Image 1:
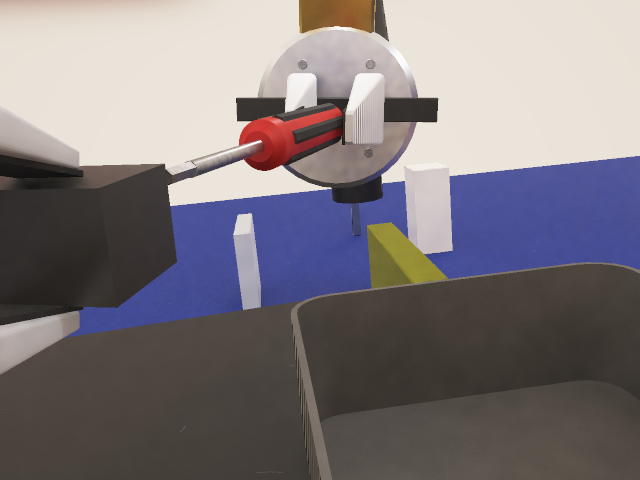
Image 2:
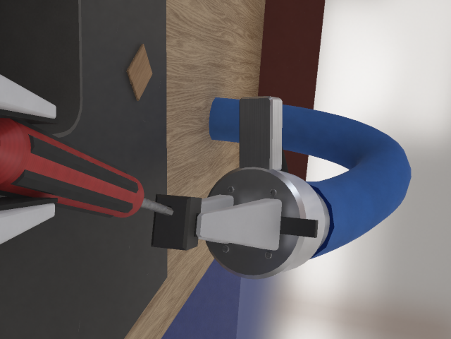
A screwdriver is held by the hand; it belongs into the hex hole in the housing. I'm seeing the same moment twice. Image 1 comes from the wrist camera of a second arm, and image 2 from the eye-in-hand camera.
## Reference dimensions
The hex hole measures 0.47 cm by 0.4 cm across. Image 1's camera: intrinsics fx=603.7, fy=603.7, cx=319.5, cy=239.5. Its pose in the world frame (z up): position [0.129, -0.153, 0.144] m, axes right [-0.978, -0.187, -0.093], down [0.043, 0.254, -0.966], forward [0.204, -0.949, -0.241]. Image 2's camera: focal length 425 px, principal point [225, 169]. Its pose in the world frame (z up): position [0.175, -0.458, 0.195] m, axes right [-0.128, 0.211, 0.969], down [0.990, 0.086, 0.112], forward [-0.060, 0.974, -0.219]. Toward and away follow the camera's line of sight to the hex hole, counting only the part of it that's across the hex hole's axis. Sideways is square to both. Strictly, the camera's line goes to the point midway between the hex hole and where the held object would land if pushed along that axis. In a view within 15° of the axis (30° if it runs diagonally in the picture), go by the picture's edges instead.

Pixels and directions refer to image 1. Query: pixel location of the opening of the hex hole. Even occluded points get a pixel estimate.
[138, 218]

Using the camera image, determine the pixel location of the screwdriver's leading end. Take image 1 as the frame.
[165, 177]

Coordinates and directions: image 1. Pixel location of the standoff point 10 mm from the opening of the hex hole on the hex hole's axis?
[161, 206]

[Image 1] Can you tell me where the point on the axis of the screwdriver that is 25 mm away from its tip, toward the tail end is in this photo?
[220, 159]

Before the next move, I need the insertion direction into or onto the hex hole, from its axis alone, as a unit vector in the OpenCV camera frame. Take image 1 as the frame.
[-0.18, 0.28, -0.94]

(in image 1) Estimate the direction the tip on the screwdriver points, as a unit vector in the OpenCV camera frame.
[-0.30, 0.27, -0.91]

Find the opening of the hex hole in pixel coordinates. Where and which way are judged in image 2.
[168, 209]

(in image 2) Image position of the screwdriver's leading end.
[169, 211]

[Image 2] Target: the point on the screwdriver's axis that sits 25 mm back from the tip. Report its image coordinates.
[151, 205]

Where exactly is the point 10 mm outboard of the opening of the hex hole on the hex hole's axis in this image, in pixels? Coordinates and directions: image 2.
[161, 210]

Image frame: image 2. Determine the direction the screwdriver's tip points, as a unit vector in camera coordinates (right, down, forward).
[0.18, 0.20, 0.96]

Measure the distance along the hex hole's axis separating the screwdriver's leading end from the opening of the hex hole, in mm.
14.1

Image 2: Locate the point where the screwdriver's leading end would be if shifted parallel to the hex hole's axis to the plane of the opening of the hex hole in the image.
[178, 211]

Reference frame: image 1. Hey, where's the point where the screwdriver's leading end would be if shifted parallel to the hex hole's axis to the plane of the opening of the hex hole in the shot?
[133, 191]

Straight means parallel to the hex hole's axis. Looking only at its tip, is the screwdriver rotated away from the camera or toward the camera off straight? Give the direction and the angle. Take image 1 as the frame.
Away from the camera, 6°

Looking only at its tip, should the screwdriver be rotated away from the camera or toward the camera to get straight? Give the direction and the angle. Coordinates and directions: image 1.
Toward the camera, 6°

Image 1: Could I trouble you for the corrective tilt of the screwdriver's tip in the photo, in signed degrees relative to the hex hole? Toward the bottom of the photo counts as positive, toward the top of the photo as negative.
+3°

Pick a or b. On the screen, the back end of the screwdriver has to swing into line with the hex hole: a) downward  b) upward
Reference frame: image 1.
b

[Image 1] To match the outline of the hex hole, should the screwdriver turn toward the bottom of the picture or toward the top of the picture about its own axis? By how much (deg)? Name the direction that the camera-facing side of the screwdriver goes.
13° up

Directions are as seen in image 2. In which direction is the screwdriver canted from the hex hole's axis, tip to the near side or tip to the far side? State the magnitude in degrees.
1° to the far side
